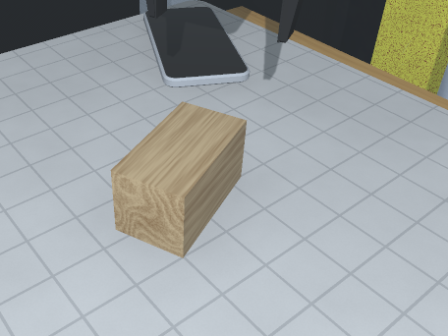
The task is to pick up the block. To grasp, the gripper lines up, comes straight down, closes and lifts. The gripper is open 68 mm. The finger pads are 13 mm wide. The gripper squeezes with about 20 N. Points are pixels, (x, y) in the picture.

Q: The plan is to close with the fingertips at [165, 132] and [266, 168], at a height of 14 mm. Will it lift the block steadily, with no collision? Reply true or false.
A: true
